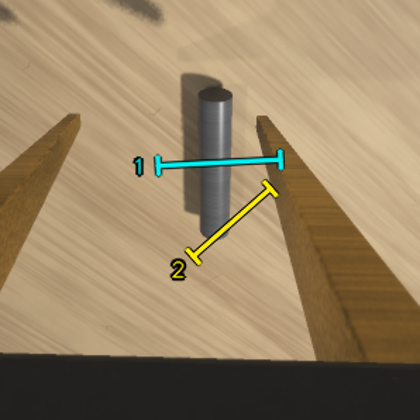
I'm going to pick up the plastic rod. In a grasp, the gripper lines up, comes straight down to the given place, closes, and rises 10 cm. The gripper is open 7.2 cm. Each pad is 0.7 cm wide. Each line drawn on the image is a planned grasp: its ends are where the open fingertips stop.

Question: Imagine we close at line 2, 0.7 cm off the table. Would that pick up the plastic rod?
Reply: No.
